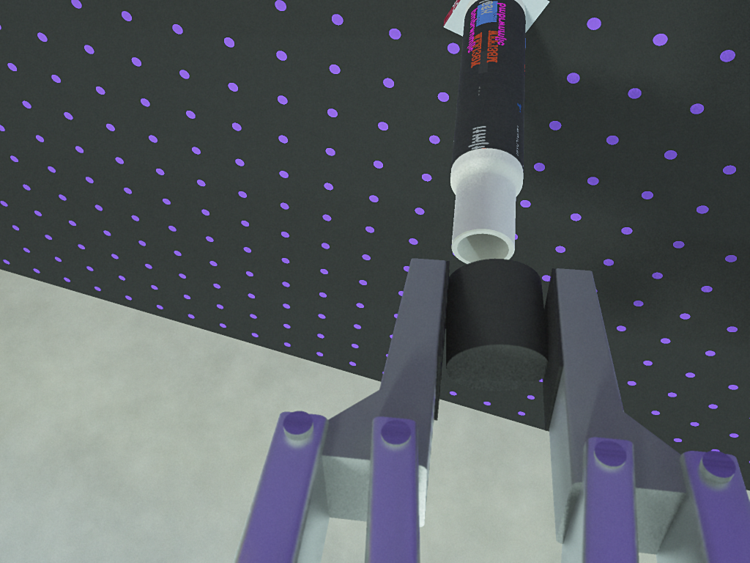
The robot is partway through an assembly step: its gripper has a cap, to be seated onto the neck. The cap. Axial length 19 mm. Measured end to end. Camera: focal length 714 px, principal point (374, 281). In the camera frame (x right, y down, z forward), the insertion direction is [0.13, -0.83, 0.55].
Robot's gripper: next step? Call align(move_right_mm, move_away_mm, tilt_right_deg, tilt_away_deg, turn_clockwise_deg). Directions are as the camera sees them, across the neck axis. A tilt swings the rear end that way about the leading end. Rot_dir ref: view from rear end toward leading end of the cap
align(-2.7, 28.6, -4, 0, 0)
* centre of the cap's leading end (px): (493, 285)
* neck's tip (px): (482, 249)
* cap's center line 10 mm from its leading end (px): (495, 327)
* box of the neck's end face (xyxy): [451, 230, 514, 267]
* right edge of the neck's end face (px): (514, 250)
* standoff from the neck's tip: 30.5 mm
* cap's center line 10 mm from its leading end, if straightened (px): (491, 326)
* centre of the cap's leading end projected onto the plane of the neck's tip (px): (497, 175)
